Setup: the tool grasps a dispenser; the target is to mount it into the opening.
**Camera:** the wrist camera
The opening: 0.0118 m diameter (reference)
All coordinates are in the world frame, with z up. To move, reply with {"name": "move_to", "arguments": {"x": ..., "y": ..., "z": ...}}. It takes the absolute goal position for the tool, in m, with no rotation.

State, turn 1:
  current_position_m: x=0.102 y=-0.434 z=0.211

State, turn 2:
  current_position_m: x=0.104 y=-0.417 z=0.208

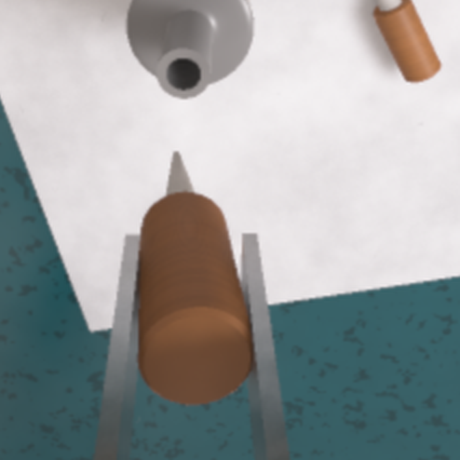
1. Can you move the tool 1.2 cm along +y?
{"name": "move_to", "arguments": {"x": 0.104, "y": -0.405, "z": 0.208}}
